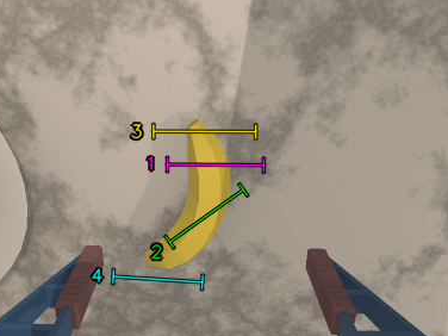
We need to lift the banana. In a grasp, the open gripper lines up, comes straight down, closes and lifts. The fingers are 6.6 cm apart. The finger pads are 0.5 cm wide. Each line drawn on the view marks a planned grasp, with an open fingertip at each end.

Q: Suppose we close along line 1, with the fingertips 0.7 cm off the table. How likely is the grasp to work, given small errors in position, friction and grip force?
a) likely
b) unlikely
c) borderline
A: a
